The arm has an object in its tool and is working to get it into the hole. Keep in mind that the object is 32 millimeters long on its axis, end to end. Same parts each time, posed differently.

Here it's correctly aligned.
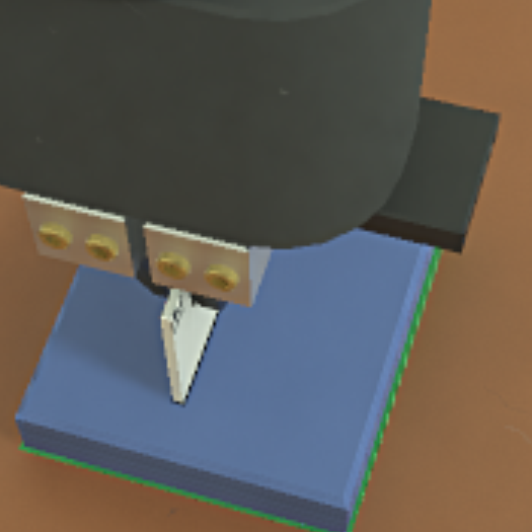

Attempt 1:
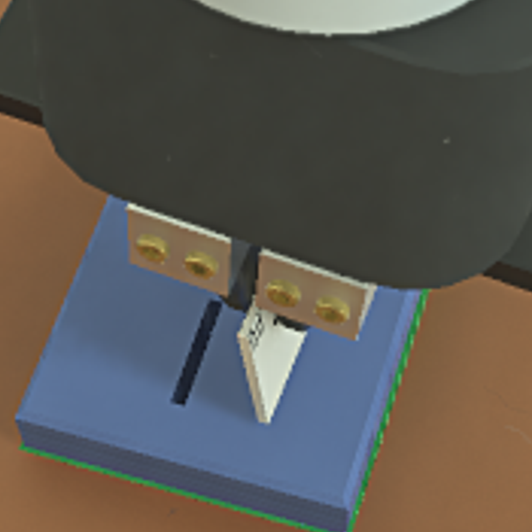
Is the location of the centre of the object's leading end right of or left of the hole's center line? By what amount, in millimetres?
right, 17.1 mm
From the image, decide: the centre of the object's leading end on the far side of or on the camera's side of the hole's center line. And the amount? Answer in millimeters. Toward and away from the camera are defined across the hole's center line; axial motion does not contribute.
camera's side, 7.4 mm
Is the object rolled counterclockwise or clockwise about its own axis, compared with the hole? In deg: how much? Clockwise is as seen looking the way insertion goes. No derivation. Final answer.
clockwise, 3°
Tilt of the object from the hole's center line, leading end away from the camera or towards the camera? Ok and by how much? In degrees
towards, 2°

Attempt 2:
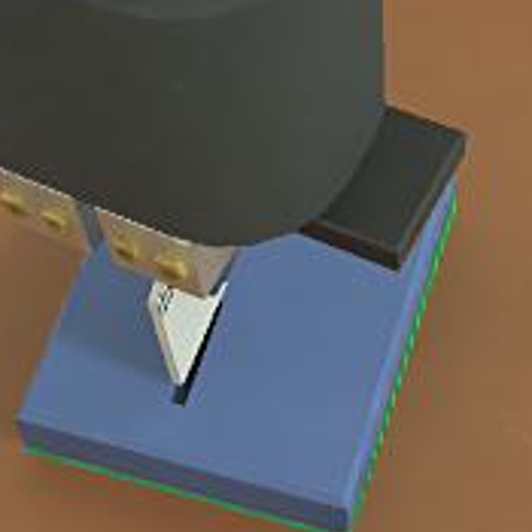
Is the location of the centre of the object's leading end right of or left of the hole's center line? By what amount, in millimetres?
right, 1.0 mm
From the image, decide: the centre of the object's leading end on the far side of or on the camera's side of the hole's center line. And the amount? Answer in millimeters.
far side, 2.2 mm
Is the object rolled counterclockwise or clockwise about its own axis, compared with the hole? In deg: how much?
clockwise, 3°
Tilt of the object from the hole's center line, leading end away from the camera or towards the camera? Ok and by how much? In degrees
0°

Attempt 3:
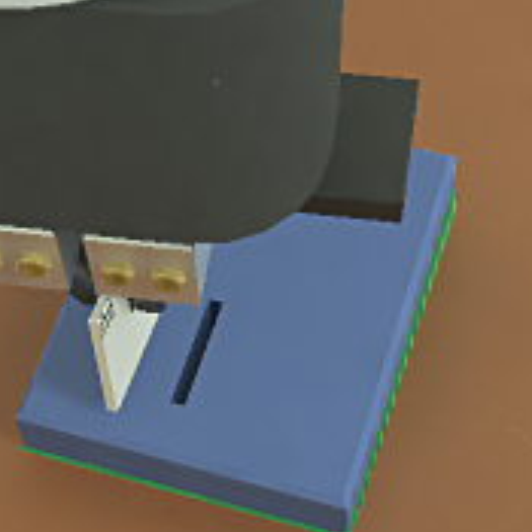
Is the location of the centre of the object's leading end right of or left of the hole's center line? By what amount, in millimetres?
left, 12.9 mm
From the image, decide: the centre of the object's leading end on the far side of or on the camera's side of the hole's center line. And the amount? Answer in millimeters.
camera's side, 1.9 mm
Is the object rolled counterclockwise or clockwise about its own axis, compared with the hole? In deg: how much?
clockwise, 1°
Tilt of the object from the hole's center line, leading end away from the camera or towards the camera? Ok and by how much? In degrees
towards, 2°

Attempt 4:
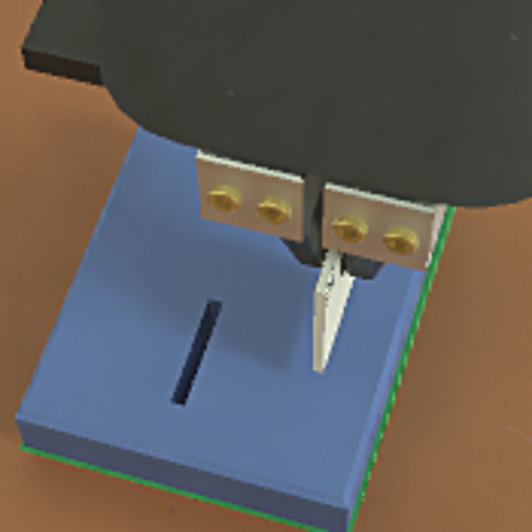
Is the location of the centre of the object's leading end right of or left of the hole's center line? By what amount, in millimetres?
right, 27.6 mm
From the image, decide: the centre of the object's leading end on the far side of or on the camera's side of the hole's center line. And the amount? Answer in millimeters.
far side, 2.0 mm
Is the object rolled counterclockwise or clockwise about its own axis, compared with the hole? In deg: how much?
0°
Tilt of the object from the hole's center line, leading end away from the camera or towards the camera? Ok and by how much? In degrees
away, 3°
